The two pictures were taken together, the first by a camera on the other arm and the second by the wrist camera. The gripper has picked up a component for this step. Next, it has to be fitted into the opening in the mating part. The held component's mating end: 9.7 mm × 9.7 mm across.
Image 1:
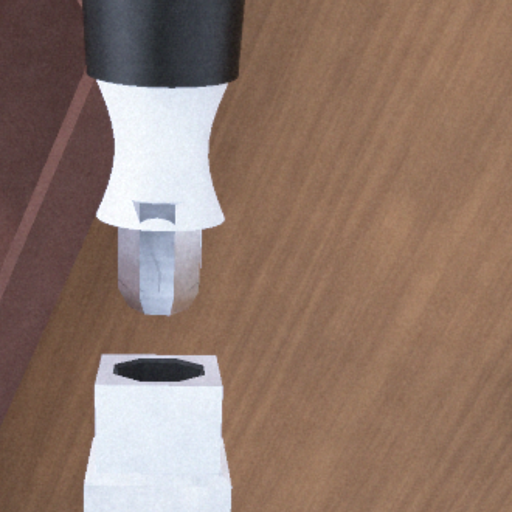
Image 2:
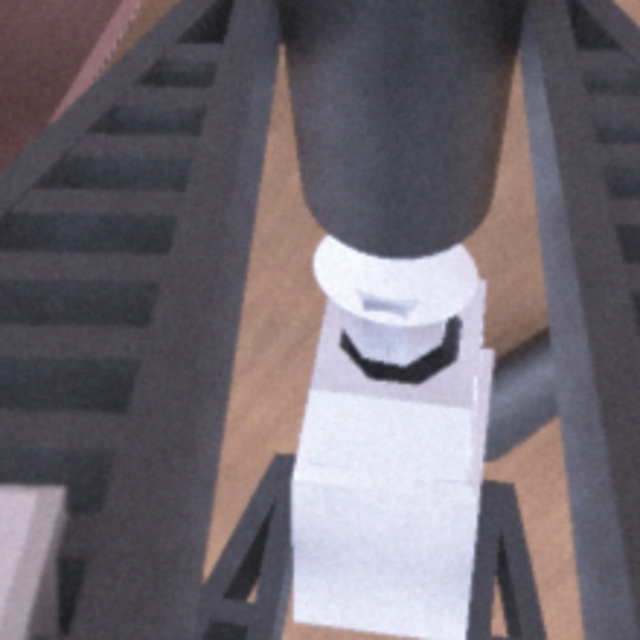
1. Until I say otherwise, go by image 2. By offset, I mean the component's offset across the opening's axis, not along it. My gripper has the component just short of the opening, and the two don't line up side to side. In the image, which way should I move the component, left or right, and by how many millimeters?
Right, 0.6 mm
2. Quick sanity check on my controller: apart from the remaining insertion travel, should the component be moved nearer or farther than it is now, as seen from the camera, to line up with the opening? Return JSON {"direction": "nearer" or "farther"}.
{"direction": "farther"}
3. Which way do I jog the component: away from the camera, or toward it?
away
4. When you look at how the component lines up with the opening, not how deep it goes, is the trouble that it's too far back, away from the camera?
No
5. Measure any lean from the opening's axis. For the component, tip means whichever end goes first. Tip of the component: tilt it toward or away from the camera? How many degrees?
Toward, 12°
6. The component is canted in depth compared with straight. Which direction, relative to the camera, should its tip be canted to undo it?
Toward the camera
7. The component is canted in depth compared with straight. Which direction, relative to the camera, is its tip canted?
Away from the camera
